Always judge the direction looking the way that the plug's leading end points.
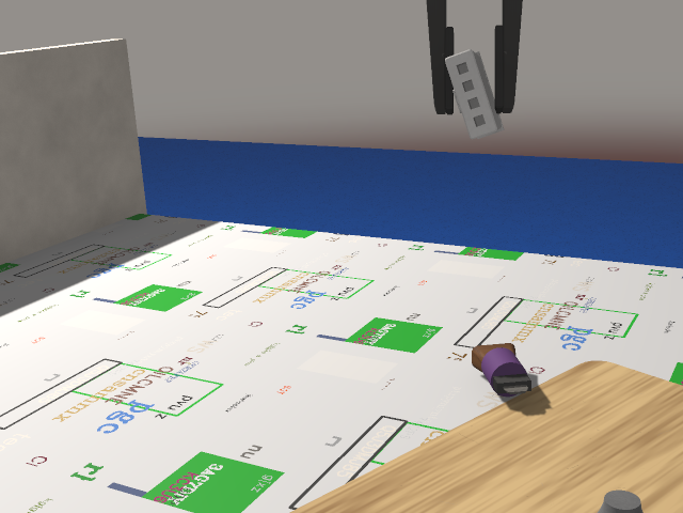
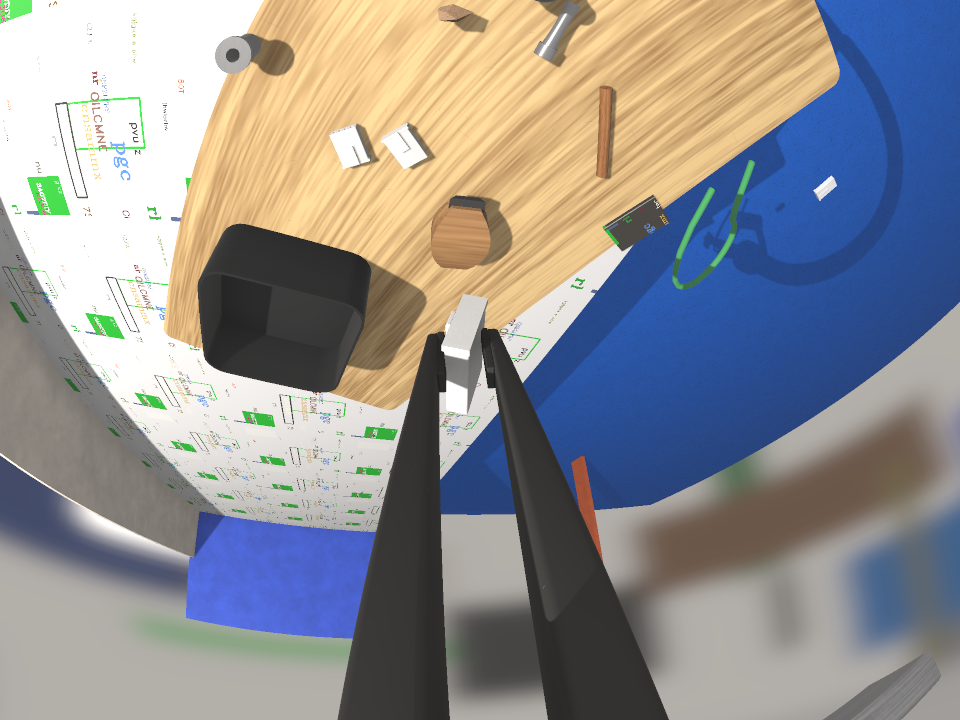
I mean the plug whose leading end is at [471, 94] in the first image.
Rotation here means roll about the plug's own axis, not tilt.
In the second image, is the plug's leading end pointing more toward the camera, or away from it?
Away
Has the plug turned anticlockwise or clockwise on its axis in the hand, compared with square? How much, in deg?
Clockwise, 18 degrees
